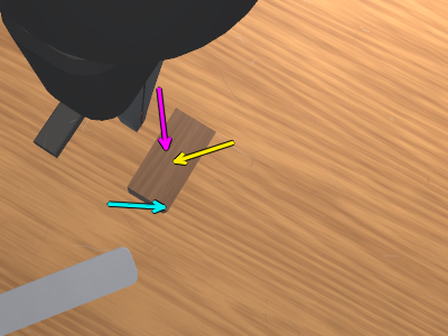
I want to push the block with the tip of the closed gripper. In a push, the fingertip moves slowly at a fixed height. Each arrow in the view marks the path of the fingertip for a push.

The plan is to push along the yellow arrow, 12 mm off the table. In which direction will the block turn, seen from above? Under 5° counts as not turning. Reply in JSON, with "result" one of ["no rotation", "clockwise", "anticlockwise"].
{"result": "anticlockwise"}
